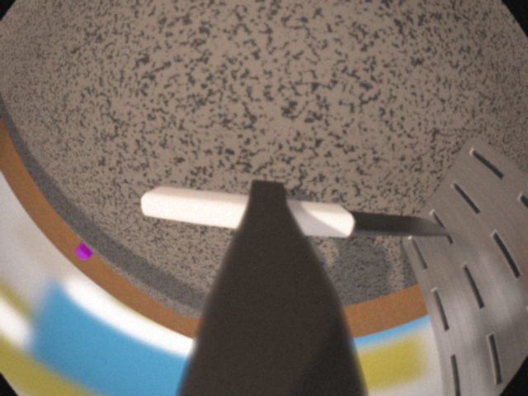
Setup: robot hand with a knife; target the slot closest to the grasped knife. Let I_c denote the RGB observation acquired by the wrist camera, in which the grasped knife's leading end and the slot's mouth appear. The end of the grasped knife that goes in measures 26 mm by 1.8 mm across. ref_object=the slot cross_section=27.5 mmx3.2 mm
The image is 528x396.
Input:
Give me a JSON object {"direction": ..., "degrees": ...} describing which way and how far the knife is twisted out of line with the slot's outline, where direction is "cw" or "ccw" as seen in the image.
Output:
{"direction": "ccw", "degrees": 24}
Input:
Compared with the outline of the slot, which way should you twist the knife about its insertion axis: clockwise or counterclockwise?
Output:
Twist it clockwise.
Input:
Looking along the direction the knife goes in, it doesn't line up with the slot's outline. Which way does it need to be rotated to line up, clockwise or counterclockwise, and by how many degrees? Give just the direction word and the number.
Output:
clockwise 24
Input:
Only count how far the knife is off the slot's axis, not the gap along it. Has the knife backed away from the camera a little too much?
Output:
No
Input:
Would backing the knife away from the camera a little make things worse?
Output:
No
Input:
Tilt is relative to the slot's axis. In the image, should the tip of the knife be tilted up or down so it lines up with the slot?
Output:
down
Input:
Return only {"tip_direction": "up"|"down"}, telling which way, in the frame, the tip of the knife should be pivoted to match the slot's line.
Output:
{"tip_direction": "down"}
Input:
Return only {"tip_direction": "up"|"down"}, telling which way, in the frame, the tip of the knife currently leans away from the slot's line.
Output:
{"tip_direction": "up"}
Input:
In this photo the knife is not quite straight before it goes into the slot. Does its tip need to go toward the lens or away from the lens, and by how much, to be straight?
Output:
Away from the lens, 3°
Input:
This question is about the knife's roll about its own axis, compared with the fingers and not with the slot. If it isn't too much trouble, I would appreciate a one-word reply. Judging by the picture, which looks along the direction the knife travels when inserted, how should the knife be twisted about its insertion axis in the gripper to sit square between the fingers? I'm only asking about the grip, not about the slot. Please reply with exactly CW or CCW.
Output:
CW
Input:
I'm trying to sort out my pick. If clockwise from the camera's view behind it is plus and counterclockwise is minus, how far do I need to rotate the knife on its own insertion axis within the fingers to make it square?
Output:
19°
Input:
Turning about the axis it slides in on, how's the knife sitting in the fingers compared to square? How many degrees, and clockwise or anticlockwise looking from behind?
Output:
19 degrees anticlockwise
